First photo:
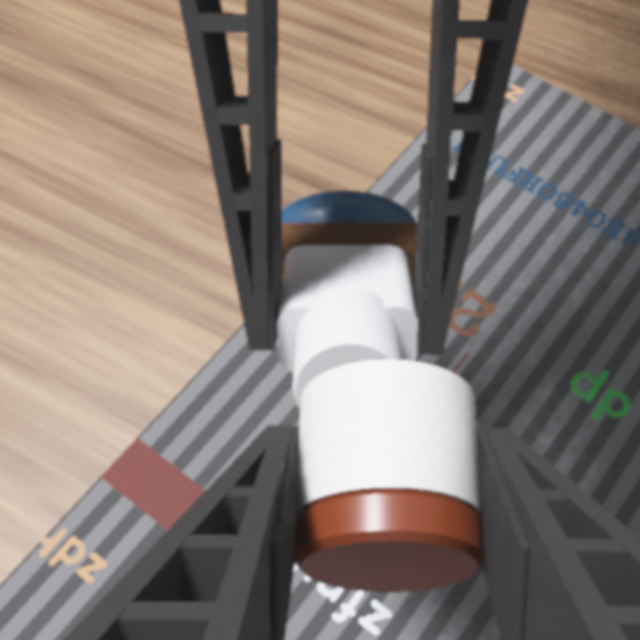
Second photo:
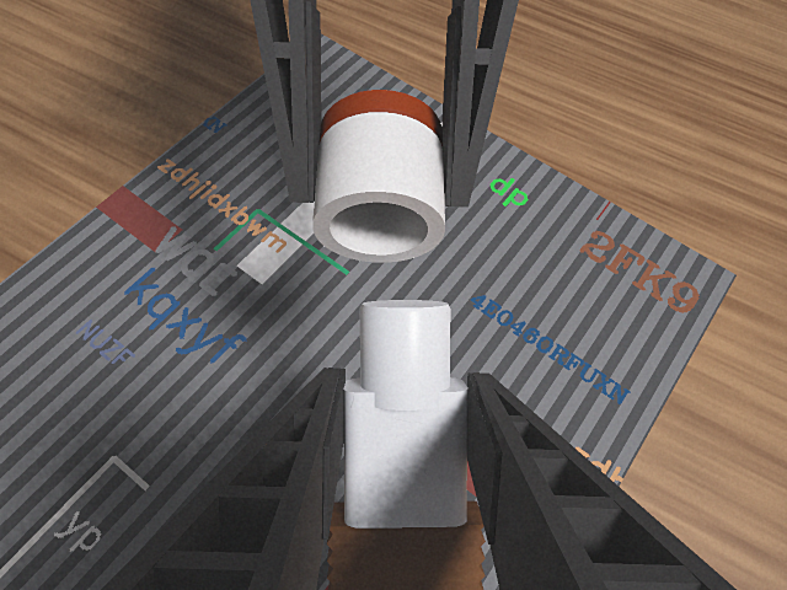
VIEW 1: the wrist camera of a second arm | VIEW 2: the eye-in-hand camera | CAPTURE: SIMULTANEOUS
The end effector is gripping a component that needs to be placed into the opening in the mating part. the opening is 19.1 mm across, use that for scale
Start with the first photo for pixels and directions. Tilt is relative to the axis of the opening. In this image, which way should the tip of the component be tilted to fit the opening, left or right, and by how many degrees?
Left, 2 degrees

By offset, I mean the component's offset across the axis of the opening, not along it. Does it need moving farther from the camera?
No.

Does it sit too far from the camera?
Yes.

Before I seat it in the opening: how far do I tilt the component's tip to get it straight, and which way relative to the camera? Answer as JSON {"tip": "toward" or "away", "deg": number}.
{"tip": "away", "deg": 31}

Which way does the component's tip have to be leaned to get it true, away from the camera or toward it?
Away
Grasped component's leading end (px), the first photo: (349, 390)
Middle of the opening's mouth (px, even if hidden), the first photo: (387, 402)
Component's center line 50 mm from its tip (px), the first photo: (345, 266)
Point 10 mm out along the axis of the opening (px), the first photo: (386, 343)
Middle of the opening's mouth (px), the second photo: (379, 230)
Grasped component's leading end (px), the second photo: (405, 303)
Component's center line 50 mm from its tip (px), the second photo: (405, 535)
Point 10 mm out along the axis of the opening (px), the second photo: (377, 276)
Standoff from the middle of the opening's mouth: 9.0 mm
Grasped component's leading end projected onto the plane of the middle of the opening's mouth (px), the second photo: (405, 265)
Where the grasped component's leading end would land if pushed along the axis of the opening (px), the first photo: (348, 440)
